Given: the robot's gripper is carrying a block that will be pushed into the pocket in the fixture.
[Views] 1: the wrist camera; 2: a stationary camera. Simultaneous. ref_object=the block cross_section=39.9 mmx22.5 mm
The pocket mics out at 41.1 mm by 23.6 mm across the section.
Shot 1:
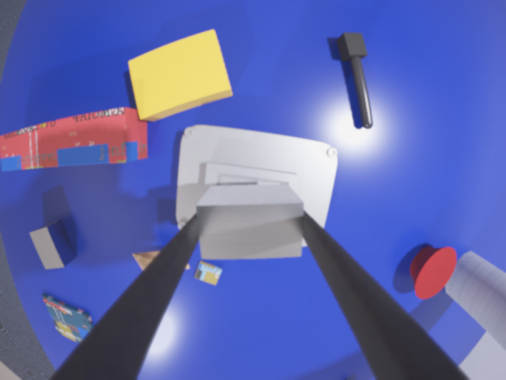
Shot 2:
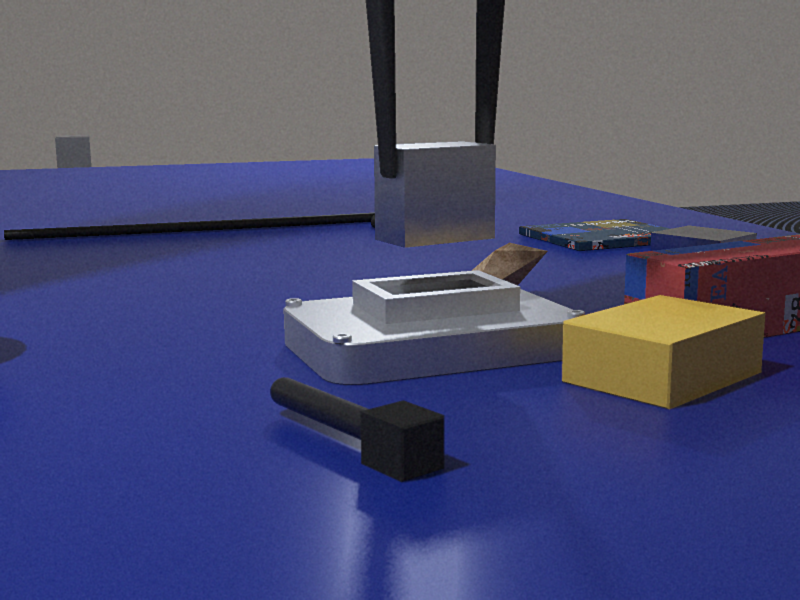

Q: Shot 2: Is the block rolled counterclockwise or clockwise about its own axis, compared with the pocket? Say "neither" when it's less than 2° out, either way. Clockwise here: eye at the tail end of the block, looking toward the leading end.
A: counterclockwise
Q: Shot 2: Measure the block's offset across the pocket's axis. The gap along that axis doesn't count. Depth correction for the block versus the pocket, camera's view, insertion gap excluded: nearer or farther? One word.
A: farther
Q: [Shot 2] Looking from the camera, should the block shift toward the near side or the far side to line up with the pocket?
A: Far side
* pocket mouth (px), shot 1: (248, 199)
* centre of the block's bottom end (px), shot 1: (250, 206)
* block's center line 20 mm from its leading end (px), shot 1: (250, 218)
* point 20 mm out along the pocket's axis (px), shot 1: (248, 209)
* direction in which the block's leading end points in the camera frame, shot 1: [-0.01, -0.22, 0.98]
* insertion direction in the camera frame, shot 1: [-0.01, -0.22, 0.98]
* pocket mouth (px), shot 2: (434, 283)
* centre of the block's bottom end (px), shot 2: (435, 239)
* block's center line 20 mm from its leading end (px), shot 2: (434, 186)
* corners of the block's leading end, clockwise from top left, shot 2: (375, 239), (462, 231), (494, 238), (404, 247)
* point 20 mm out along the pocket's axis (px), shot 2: (434, 232)
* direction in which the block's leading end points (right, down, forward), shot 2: [0.01, 0.98, 0.21]
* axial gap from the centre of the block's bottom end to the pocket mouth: 17.6 mm
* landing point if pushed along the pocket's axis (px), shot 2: (435, 284)
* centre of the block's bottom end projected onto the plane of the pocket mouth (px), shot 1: (249, 197)
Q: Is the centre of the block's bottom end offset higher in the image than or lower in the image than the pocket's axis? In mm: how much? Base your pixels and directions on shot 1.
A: higher, 1.2 mm
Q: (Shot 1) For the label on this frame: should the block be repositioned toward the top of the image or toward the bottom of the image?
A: Bottom
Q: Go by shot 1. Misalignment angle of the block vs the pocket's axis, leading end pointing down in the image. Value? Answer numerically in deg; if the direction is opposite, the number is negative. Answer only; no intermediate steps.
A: 0
